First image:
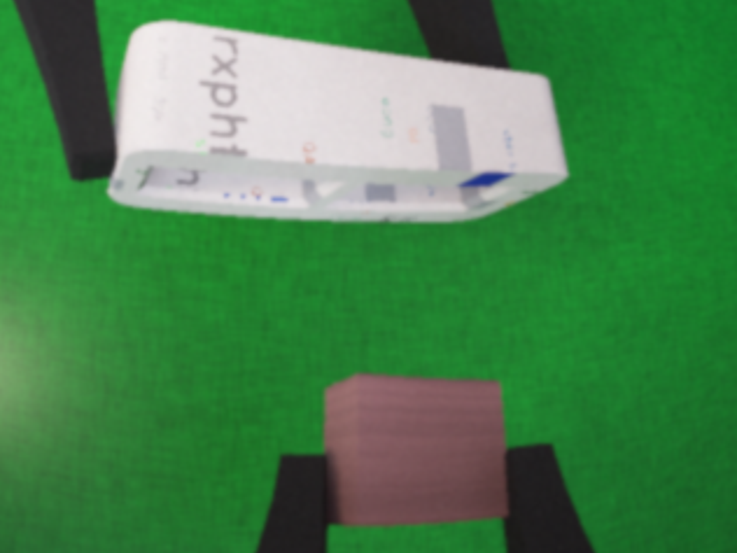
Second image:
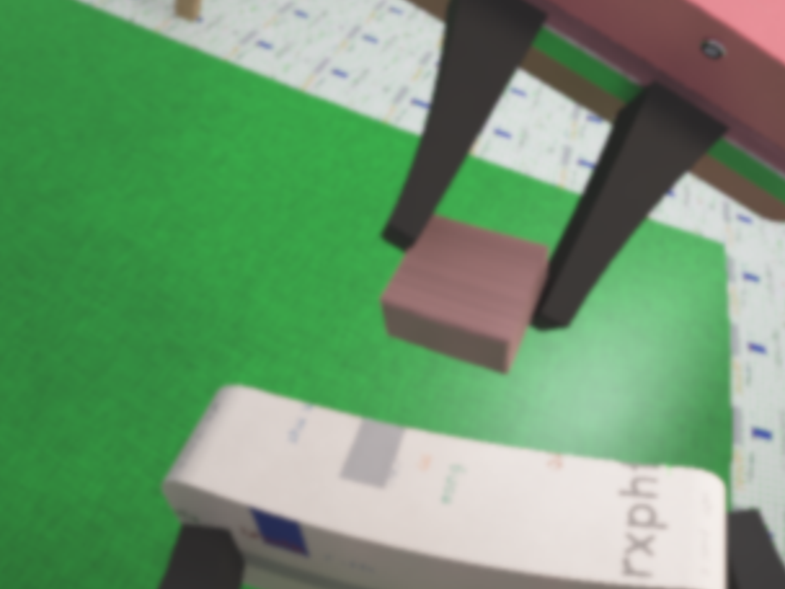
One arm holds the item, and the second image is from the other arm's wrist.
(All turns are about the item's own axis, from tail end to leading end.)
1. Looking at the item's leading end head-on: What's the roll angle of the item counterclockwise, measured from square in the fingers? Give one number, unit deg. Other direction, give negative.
25
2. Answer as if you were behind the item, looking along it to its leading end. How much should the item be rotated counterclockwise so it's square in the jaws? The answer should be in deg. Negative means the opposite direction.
25
